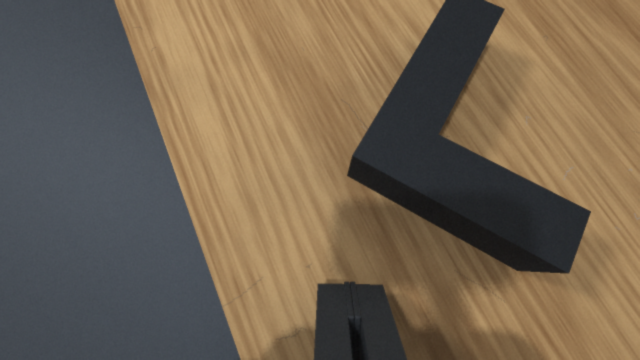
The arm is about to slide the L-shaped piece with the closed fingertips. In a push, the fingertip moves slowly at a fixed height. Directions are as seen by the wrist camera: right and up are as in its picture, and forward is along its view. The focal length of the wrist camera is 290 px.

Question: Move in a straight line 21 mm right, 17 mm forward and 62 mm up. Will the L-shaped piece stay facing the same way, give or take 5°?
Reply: No
